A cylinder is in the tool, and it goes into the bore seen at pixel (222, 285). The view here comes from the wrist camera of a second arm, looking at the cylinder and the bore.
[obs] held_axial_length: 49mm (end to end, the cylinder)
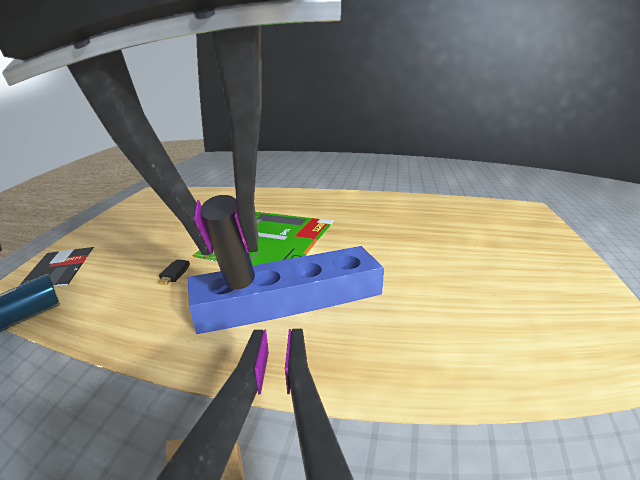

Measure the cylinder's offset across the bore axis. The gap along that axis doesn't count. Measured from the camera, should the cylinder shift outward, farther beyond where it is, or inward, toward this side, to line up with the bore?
Outward
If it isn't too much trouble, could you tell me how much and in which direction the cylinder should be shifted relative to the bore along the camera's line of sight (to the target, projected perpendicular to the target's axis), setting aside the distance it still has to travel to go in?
15 mm away from the camera
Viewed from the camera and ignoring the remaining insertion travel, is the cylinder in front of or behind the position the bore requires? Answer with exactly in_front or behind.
in_front
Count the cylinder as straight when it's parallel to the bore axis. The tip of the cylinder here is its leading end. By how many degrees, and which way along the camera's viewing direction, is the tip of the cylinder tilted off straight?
20° away from the camera
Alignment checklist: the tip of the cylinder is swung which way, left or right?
right
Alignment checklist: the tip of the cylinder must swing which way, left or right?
left
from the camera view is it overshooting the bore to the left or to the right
to the right
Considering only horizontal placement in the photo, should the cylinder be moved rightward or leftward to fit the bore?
It should be moved leftward.
